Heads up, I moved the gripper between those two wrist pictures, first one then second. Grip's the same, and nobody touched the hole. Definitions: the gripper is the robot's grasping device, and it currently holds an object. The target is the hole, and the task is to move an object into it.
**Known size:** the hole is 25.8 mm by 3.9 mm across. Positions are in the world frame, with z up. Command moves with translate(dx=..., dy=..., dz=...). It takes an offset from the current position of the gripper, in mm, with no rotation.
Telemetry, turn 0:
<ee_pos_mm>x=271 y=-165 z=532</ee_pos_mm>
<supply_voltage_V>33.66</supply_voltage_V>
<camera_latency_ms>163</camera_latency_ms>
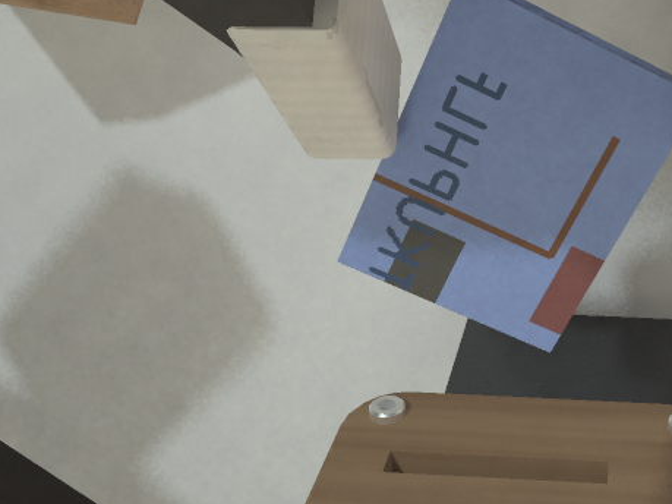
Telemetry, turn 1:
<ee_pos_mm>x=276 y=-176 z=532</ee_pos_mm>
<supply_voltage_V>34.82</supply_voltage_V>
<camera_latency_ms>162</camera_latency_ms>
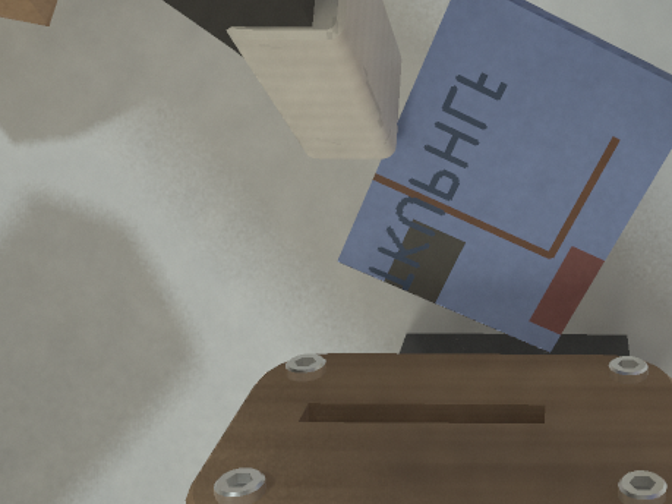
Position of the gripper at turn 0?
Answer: x=271 y=-165 z=532

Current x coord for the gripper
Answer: 276 mm
